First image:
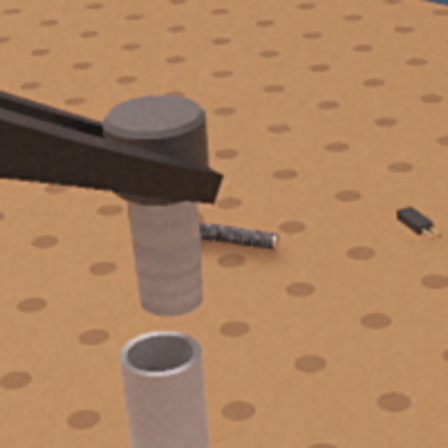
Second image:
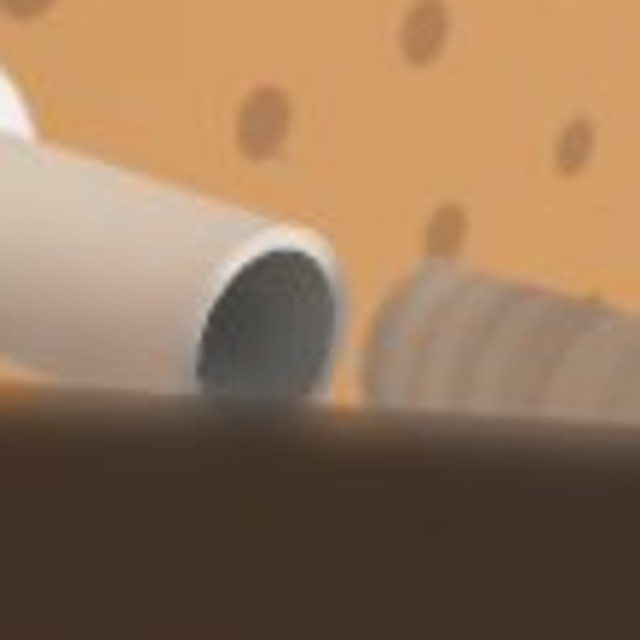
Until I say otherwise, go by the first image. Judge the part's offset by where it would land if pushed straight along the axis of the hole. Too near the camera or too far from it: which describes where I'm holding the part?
Too far from it.

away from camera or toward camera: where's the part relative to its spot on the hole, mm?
away from camera, 3 mm

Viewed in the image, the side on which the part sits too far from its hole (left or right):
Right
